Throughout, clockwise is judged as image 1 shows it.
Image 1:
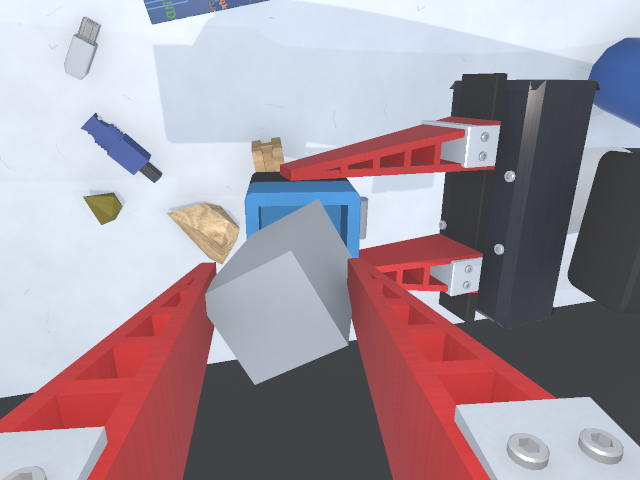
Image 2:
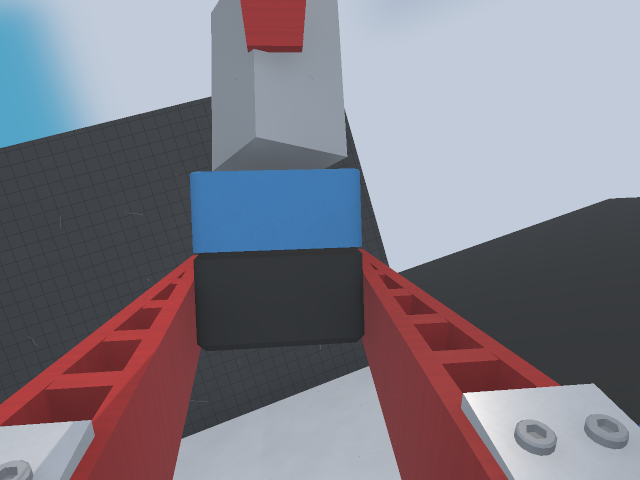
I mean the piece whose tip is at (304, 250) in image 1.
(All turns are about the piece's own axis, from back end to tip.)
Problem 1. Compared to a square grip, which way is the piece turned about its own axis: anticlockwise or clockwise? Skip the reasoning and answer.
Anticlockwise
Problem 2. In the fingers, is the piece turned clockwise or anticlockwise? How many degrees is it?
Anticlockwise, 29.9 degrees
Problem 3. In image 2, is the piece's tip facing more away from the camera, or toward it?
Toward
